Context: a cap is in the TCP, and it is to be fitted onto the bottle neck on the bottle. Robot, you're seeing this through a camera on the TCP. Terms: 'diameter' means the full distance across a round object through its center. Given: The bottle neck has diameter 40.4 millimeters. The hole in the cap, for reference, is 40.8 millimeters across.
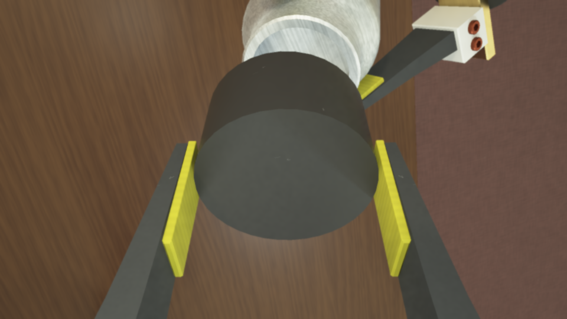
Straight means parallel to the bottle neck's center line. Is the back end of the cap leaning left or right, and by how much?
Right, 9°
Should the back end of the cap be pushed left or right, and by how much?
Left, 9°
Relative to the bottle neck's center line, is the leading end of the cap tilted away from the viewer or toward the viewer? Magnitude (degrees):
Away, 2°
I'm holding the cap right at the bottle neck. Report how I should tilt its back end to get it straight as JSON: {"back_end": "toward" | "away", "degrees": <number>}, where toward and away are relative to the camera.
{"back_end": "away", "degrees": 2}
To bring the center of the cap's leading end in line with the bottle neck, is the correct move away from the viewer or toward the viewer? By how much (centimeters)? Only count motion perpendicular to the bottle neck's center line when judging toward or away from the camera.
0.0 cm
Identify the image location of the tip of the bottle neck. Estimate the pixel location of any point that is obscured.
(299, 74)
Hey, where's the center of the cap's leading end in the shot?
(286, 121)
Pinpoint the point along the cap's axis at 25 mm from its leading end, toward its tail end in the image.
(286, 182)
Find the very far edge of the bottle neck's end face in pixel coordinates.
(287, 118)
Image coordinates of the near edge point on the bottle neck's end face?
(314, 21)
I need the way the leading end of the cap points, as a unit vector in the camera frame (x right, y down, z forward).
[0.01, -0.67, 0.74]
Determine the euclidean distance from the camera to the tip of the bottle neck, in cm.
14.1 cm
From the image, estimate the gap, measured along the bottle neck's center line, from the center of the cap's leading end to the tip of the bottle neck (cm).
2.6 cm
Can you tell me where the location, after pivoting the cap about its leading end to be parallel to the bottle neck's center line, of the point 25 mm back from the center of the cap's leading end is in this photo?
(269, 182)
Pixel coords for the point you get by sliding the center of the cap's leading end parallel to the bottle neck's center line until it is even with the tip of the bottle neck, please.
(299, 74)
